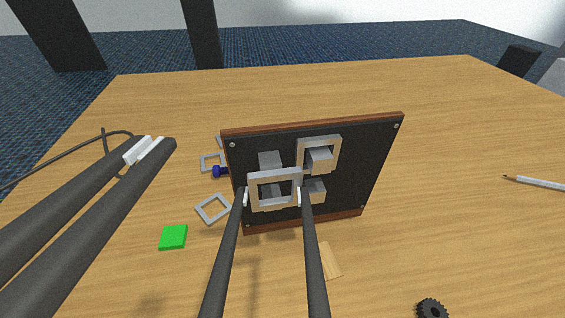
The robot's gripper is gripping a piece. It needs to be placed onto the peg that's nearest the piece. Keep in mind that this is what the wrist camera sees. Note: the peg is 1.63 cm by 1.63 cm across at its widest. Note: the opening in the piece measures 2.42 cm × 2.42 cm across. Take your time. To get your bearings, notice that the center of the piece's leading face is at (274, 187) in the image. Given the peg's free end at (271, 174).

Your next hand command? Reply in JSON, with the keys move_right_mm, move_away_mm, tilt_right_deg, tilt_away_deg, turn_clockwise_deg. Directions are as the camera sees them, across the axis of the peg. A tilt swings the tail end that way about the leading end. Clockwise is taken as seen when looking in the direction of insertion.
{"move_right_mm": -0.3, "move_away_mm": 2.6, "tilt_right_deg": 0, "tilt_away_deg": 0, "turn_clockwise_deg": 0}
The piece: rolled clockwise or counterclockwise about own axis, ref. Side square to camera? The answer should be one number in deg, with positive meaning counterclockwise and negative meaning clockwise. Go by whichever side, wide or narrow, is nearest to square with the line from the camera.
-6.6
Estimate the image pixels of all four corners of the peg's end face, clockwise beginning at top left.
(260, 167), (282, 165), (282, 179), (261, 182)
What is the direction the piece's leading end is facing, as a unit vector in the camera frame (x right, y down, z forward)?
[-0.19, -0.67, 0.72]
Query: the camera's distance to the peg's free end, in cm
16.9 cm
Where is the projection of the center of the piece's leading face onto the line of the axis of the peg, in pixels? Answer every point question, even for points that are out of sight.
(274, 189)
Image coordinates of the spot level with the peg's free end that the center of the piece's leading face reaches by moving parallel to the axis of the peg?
(271, 171)
